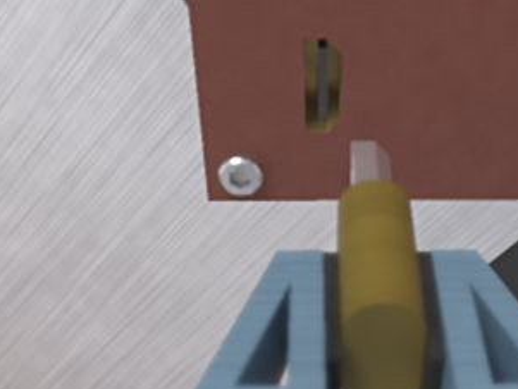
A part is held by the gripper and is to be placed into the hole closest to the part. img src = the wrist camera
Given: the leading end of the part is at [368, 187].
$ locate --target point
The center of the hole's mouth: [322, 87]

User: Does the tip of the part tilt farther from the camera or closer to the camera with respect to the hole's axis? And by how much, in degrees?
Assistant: closer, 2.2°
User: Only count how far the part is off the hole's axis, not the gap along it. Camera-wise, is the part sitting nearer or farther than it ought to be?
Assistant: farther
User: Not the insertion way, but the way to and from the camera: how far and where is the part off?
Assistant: 1.0 mm too far from the camera
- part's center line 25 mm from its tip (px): [380, 328]
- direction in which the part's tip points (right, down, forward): [-0.03, -0.71, 0.70]
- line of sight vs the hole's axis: 28.3°
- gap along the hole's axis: 24.1 mm
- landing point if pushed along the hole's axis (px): [361, 91]
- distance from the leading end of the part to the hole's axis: 5.6 mm
